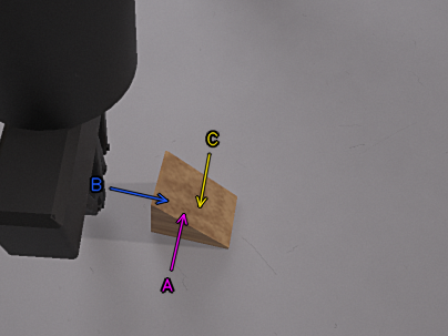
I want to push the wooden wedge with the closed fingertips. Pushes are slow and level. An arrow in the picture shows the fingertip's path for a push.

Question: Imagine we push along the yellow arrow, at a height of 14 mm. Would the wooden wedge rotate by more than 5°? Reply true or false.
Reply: true
